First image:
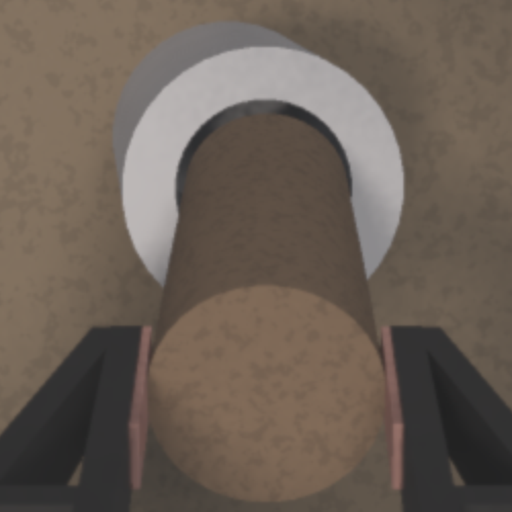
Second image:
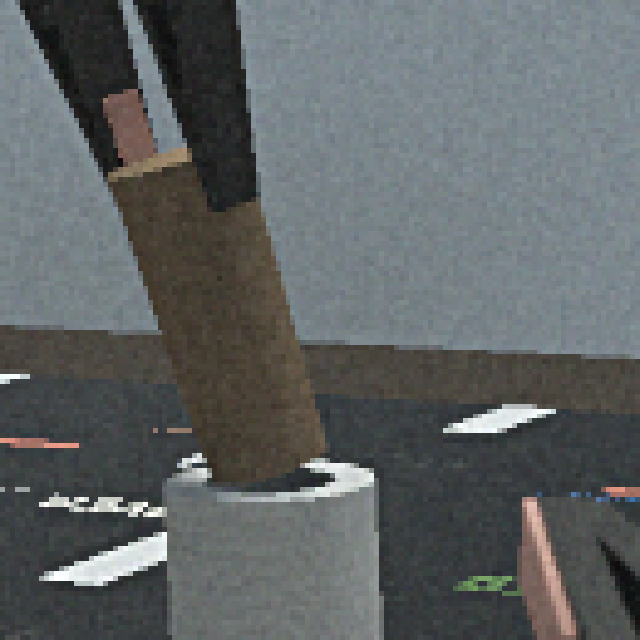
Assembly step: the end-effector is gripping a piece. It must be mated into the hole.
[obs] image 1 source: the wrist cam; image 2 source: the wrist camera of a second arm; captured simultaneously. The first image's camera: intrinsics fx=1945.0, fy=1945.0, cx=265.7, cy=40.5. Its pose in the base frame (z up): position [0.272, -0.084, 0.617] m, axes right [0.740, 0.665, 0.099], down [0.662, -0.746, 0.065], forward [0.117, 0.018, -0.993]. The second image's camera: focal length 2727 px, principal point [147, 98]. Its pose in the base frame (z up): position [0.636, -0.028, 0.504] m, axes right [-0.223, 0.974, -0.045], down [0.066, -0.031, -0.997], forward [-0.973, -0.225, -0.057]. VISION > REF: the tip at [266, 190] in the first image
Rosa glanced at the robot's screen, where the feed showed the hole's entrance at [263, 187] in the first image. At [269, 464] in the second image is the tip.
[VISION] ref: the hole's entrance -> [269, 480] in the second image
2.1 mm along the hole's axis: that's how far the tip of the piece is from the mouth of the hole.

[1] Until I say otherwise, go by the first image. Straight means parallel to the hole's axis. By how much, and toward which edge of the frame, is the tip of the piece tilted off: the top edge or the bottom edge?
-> 13° toward the top edge
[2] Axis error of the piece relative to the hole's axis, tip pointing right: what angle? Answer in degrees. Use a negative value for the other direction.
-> 6
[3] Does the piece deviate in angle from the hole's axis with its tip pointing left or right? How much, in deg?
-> 6° right
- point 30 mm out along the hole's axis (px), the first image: [301, 241]
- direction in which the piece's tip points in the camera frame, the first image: [0.00, -0.30, 0.96]
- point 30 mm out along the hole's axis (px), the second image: [259, 243]
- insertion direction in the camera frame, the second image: [0.04, 1.00, 0.06]
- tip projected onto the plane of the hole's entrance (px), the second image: [270, 480]
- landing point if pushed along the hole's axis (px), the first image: [264, 187]
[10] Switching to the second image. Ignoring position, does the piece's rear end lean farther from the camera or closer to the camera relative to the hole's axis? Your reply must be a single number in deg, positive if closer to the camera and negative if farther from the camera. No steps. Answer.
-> 2
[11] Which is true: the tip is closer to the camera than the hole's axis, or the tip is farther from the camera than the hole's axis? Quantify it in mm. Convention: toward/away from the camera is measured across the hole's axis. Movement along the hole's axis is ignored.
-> 0 mm
